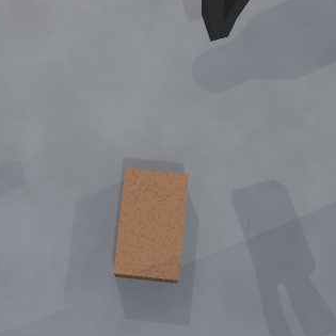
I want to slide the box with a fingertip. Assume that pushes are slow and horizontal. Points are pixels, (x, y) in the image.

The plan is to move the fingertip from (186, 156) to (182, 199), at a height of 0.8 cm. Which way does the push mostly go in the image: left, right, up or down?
down

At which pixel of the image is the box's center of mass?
(151, 226)

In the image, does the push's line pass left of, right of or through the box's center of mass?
Right of it

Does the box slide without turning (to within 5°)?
No.
